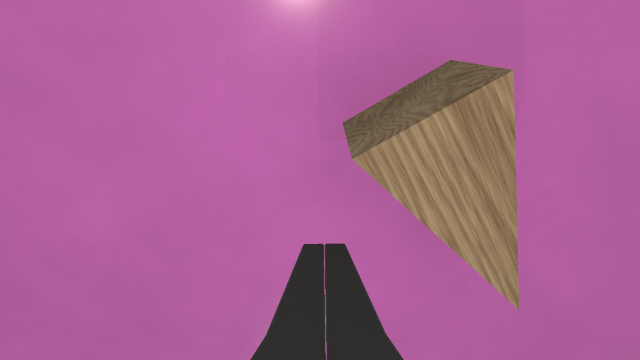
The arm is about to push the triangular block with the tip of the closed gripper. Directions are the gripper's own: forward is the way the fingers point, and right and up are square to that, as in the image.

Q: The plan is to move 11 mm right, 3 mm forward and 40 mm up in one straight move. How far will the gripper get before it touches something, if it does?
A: About 26 mm
